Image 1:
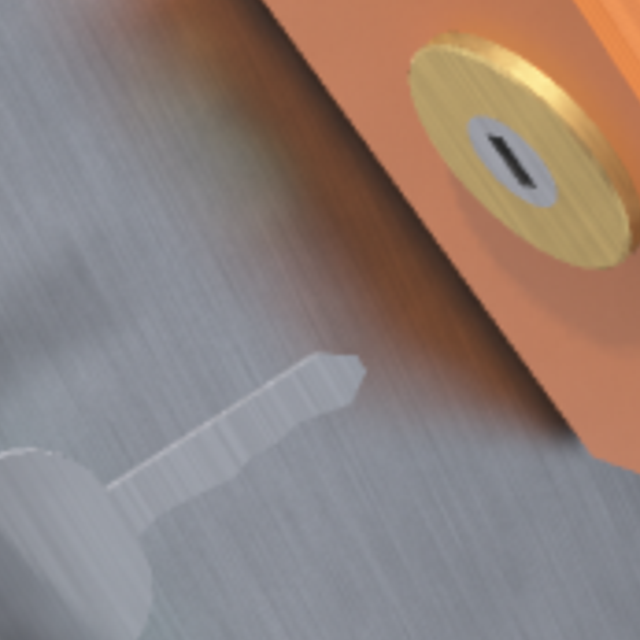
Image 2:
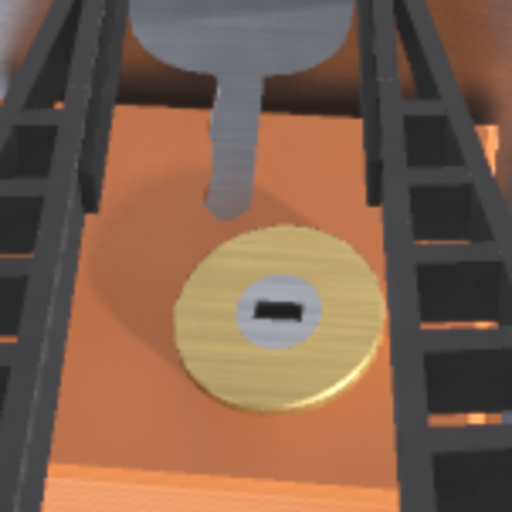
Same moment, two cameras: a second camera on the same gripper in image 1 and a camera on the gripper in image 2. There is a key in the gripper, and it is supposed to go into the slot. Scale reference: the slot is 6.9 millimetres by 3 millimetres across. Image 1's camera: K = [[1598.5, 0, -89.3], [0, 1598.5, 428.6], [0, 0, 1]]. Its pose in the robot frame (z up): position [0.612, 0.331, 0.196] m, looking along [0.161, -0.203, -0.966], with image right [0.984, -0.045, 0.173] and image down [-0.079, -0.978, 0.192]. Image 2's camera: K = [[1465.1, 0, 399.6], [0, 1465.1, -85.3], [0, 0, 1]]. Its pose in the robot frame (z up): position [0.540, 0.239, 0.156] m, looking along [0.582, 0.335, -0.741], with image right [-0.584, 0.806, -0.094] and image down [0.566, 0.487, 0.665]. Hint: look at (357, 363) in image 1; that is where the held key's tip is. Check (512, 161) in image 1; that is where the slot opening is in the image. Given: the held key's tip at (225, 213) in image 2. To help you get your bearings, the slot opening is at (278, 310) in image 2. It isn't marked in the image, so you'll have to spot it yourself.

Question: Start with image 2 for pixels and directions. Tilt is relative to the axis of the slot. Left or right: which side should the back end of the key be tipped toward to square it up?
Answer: Left
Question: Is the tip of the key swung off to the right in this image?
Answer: No.
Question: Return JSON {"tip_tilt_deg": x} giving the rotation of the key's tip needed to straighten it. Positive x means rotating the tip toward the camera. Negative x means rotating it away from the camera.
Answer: {"tip_tilt_deg": 2}
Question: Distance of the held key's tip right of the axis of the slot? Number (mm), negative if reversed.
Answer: -5
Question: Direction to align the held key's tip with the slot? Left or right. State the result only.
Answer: Right
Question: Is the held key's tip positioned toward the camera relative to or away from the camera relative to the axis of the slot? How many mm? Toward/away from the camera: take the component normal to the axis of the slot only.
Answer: Toward, 2 mm
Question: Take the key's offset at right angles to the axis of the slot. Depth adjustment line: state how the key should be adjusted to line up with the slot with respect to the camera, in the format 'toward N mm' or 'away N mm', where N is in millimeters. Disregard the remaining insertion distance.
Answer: away 2 mm
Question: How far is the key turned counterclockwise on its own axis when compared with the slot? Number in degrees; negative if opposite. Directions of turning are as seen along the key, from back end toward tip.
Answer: 9
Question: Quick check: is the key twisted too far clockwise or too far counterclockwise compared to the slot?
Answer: counterclockwise
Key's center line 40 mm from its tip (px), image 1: (27, 575)
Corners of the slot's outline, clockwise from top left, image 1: (486, 135), (501, 135), (537, 187), (522, 186)
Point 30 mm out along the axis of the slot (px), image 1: (292, 352)
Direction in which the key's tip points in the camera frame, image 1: [0.84, -0.54, 0.04]
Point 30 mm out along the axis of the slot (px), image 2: (259, 178)
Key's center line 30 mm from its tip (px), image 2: (237, 57)
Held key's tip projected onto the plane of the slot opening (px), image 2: (245, 327)
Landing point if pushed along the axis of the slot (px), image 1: (550, 194)
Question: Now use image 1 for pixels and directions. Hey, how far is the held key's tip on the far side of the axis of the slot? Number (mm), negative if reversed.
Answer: -1
